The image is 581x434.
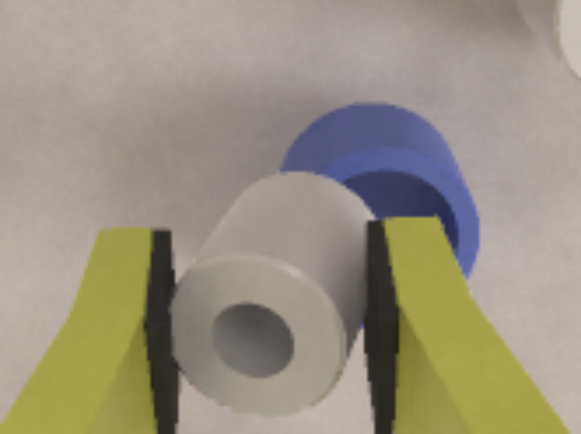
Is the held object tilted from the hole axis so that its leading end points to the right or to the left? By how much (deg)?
Right, 15.8°
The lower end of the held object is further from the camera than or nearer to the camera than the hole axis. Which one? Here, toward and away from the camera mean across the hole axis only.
Nearer
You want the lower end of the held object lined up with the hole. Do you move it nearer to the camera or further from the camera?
Further
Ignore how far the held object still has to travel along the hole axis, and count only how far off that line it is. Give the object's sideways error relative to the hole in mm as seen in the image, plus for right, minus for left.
-12.7 mm
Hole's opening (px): (381, 242)
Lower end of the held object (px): (303, 248)
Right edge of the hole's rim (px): (458, 228)
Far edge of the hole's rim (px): (392, 309)
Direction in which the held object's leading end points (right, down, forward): [0.28, -0.34, 0.90]
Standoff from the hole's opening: 12.2 mm
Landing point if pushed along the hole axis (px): (300, 216)
